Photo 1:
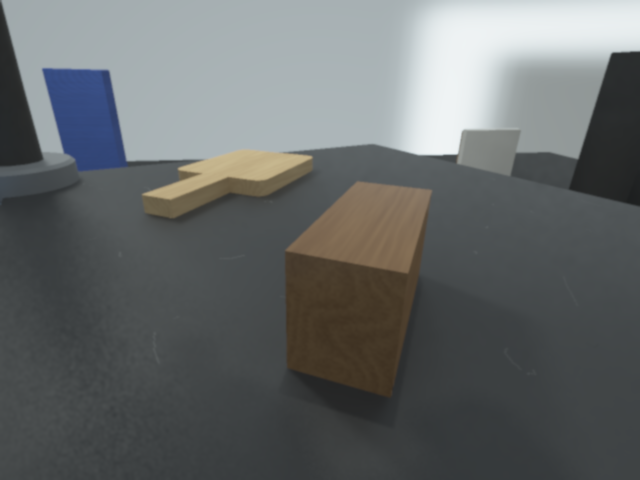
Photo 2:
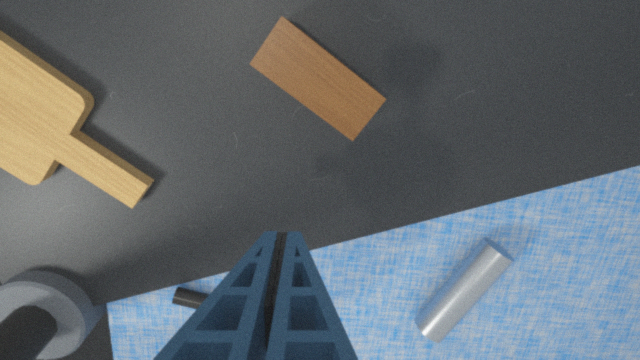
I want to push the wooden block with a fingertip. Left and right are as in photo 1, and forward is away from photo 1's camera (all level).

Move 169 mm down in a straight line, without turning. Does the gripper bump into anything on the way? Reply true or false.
false
